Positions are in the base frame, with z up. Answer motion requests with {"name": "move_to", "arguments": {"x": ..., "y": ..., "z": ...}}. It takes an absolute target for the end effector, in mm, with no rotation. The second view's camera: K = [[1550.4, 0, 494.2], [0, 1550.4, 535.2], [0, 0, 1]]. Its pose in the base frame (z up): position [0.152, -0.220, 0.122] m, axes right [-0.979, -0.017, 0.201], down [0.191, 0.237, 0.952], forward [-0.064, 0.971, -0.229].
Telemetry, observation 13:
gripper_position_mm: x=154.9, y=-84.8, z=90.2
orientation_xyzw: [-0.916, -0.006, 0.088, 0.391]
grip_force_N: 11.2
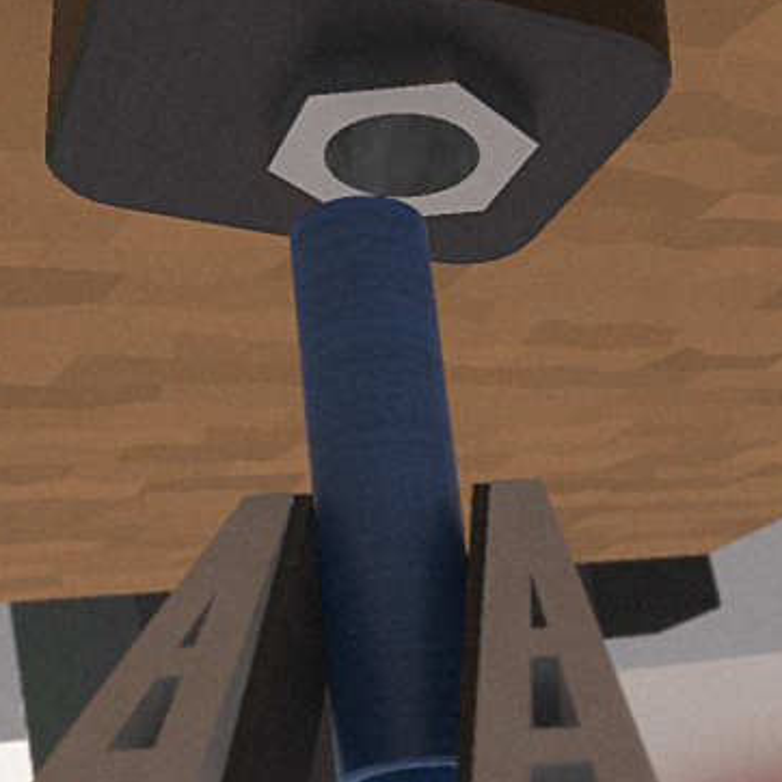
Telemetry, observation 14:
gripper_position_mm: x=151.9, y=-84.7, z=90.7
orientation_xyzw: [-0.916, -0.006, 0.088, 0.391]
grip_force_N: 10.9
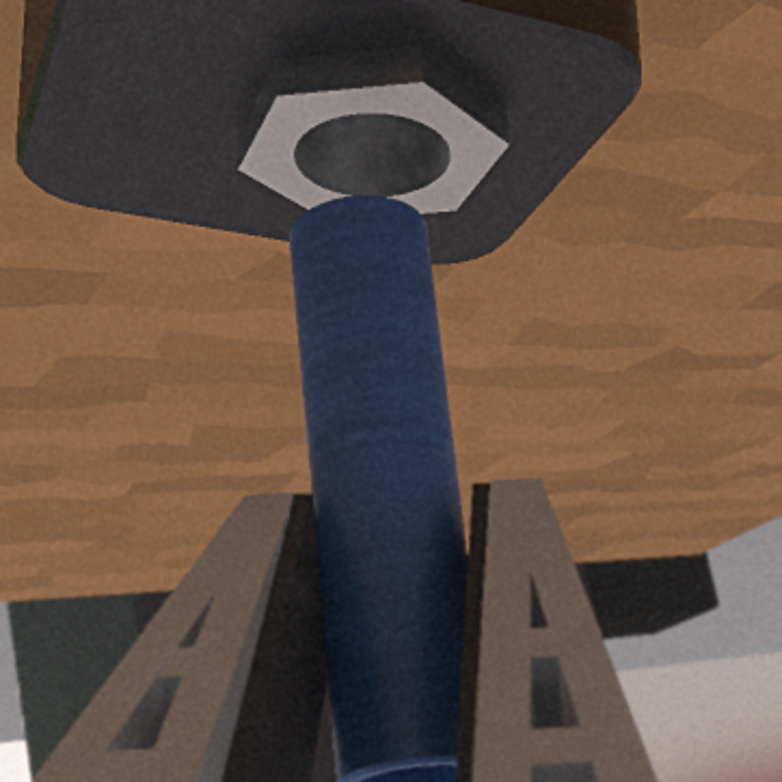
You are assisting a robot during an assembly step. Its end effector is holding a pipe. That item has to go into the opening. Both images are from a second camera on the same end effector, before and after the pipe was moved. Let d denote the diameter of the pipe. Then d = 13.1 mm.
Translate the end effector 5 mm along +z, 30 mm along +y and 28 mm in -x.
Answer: {"name": "move_to", "arguments": {"x": 123.9, "y": -54.7, "z": 95.7}}
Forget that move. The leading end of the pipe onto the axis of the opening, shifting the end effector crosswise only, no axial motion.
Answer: {"name": "move_to", "arguments": {"x": 150.8, "y": -78.8, "z": 91.3}}
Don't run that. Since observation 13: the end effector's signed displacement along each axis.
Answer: x=-3.0, y=0.1, z=0.5
